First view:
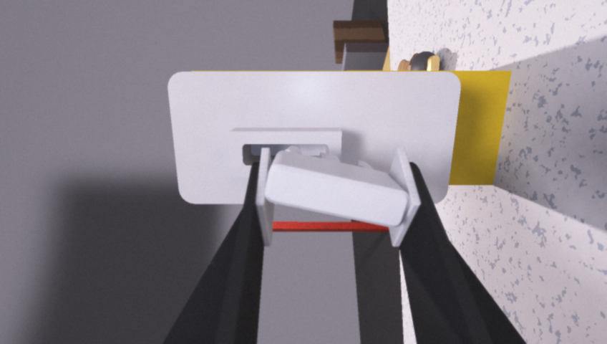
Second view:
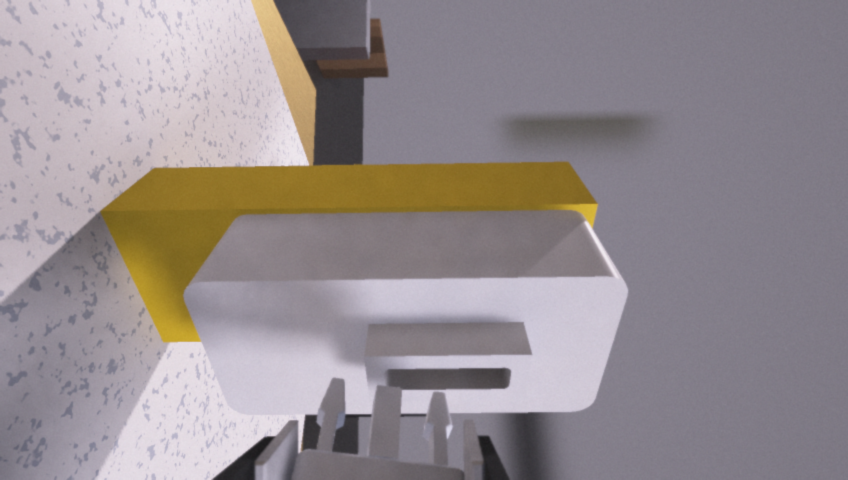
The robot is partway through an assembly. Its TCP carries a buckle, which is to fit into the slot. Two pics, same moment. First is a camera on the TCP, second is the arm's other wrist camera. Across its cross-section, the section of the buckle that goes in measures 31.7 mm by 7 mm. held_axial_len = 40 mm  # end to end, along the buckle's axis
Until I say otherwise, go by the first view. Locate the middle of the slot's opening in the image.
x=285, y=154

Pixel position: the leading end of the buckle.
x=326, y=162

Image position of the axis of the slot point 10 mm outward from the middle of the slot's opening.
x=283, y=160

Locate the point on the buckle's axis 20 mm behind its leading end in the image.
x=330, y=176

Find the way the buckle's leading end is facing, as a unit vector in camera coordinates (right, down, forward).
[0.00, -0.24, 0.97]

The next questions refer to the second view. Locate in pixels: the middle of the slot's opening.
x=447, y=379

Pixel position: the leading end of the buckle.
x=387, y=393

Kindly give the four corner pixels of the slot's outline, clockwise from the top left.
x=383, y=369, x=511, y=367, x=508, y=389, x=385, y=390

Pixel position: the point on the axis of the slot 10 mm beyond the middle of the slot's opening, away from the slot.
x=449, y=412

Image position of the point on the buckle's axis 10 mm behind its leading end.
x=384, y=430

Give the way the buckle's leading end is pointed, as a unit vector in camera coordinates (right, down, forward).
[0.01, -0.56, 0.83]

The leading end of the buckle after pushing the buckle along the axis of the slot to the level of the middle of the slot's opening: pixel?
x=389, y=375

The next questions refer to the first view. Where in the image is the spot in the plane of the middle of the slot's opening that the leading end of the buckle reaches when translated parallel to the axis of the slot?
x=325, y=159

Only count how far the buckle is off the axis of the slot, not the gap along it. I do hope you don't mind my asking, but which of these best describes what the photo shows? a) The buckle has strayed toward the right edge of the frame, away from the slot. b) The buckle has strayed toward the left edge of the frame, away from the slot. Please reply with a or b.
a

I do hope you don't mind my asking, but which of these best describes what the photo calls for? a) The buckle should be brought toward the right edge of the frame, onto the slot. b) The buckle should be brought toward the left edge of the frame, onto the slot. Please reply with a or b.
b

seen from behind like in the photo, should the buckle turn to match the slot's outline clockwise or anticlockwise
anticlockwise

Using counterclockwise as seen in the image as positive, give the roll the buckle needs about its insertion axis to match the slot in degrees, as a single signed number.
12

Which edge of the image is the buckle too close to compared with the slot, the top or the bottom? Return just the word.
bottom

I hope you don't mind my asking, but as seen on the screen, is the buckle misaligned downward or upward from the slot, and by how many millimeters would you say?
Downward, 1.8 mm

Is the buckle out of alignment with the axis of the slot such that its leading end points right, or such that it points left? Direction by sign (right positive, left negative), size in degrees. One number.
0

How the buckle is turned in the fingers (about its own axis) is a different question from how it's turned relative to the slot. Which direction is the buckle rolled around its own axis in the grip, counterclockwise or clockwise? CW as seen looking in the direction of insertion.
clockwise

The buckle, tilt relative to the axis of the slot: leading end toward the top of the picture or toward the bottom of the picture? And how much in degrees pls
1° down

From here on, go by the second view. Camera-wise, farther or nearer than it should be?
Nearer

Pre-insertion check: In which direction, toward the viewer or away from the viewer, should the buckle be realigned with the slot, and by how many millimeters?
Away from the viewer, 1.3 mm
